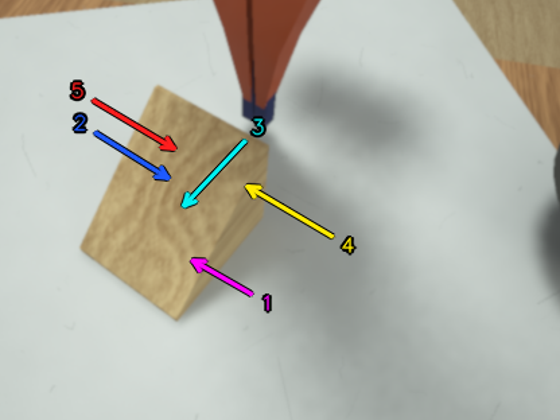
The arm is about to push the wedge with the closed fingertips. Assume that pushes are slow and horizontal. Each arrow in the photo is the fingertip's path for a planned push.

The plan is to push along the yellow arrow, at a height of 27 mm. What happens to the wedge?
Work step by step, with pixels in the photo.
The push goes from (332, 236) to (247, 186).
In the photo, it goes mostly left.
The center of mass is at (183, 198). Projected to the push's height, it's at (180, 183).
The push's line passes above the center of mass.
Pushing left, above the center of mass, turns it counterclockwise.
Answer: It slides, and turns counterclockwise by about 10° (seen from above).
